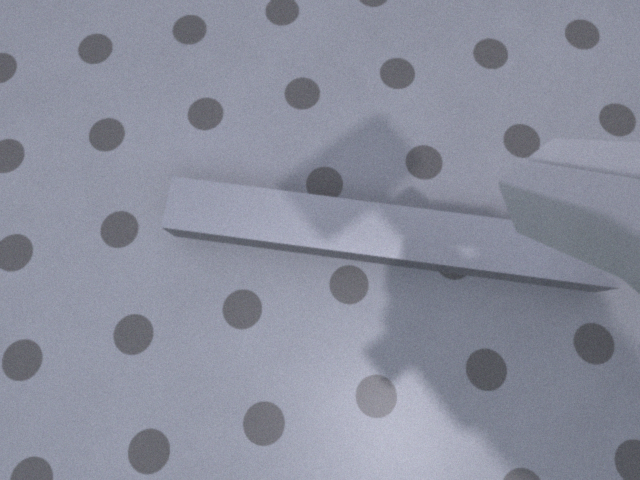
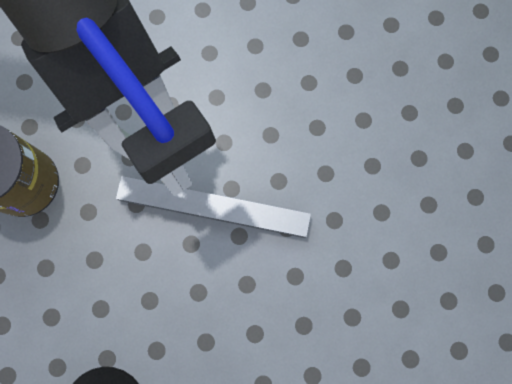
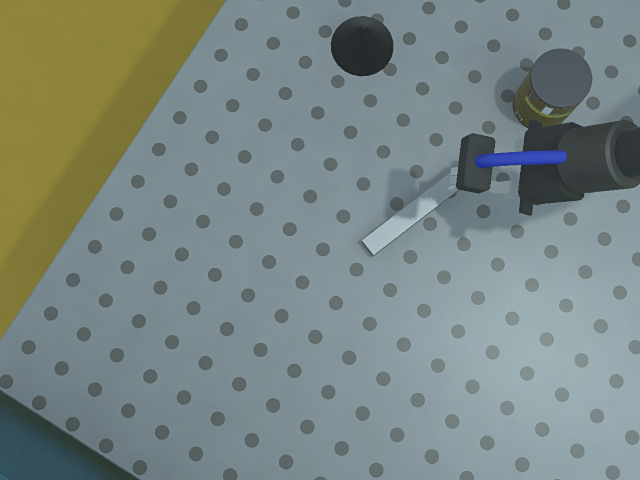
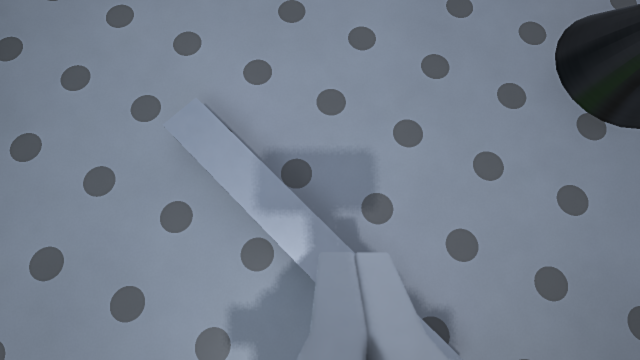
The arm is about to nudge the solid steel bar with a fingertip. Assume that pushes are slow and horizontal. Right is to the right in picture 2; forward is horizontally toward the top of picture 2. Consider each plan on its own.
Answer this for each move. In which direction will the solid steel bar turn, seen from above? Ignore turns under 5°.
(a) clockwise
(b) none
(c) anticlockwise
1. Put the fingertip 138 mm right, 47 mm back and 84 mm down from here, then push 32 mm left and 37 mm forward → c
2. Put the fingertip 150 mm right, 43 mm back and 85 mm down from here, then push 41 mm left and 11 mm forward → b
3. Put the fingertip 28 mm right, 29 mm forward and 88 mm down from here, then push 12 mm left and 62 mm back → c
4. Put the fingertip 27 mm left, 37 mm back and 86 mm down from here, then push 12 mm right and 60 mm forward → a
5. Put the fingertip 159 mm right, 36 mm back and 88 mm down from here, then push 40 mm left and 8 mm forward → b
